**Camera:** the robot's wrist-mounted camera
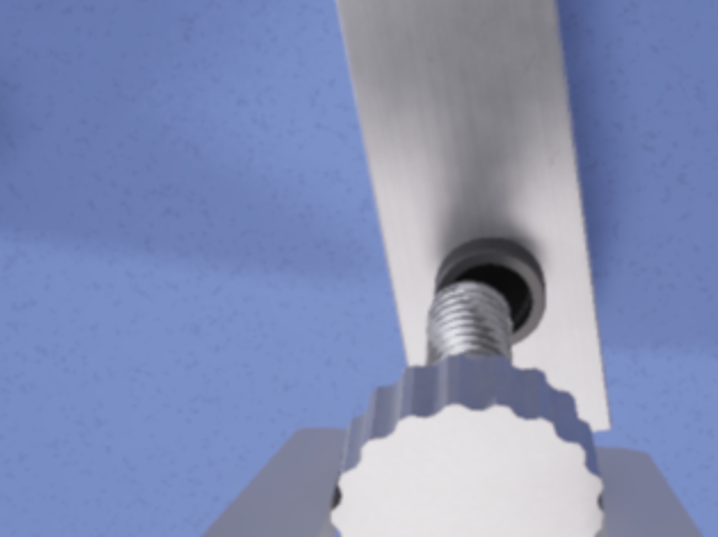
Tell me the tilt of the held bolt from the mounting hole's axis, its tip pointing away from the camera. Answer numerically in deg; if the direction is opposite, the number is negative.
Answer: -1.8
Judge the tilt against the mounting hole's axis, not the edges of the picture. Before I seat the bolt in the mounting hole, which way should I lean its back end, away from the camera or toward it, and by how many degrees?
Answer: Toward the camera, by 1.8 degrees.
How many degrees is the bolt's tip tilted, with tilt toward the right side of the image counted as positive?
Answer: -2.1°
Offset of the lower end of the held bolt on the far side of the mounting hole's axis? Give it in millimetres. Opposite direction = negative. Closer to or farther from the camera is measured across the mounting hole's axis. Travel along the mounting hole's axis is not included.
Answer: 1.0
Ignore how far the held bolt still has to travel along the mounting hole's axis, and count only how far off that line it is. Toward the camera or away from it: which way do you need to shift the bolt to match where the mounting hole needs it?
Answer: Toward
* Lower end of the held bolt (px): (467, 316)
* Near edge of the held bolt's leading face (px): (469, 281)
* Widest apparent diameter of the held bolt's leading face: 81 px
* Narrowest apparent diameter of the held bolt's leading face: 70 px
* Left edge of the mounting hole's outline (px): (446, 301)
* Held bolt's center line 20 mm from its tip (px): (468, 410)
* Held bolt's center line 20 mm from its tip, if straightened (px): (463, 406)
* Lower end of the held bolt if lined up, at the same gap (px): (489, 311)
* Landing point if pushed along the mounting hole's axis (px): (468, 307)
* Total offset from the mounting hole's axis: 3.2 mm
